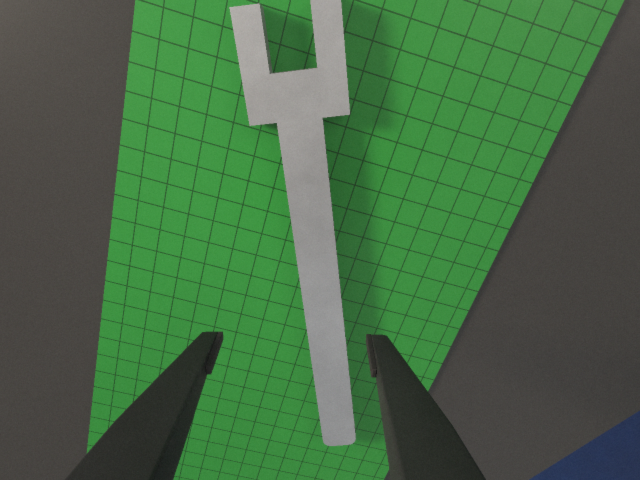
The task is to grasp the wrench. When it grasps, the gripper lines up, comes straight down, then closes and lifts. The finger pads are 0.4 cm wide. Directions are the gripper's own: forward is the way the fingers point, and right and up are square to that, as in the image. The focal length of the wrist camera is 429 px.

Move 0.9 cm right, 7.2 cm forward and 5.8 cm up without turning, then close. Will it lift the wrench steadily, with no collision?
No.
